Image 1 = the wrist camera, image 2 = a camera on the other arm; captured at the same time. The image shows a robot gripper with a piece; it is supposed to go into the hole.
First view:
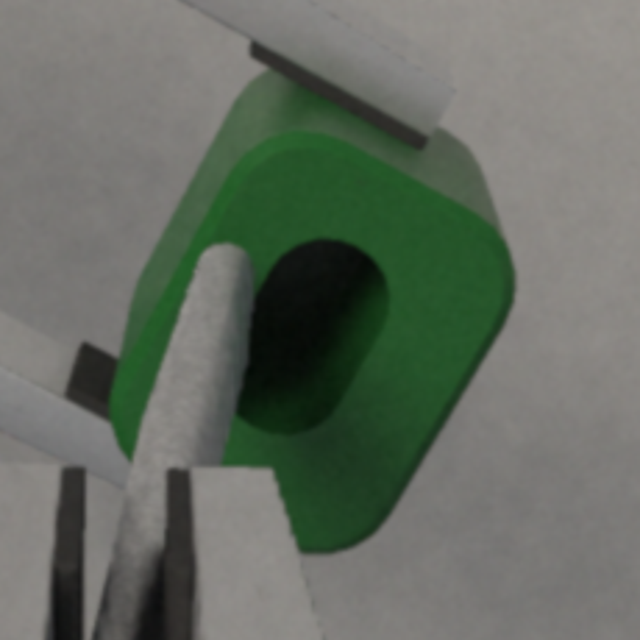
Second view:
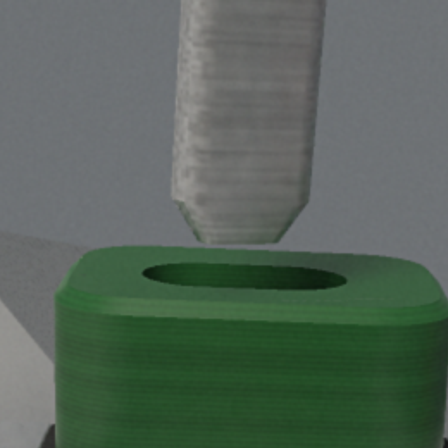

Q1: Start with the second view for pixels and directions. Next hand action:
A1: Tilt the piece's rear end 2.4 degrees left and 2.7 degrees to the far side, pivoting on its leading end. Roll it 23.6 degrees clockwise, as seen from its rear end. Move the piece 9 mm to the far side. Then slide it straight in.
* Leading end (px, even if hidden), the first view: (225, 302)
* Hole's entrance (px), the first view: (304, 338)
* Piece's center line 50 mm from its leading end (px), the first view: (170, 487)
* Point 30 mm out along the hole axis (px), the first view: (307, 435)
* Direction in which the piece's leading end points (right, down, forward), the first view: [0.06, -0.38, 0.92]
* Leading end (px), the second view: (238, 240)
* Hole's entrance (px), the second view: (245, 276)
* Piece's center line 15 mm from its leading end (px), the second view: (249, 75)
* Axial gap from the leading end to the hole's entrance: 5 mm
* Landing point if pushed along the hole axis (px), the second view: (236, 293)
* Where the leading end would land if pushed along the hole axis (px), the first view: (226, 289)
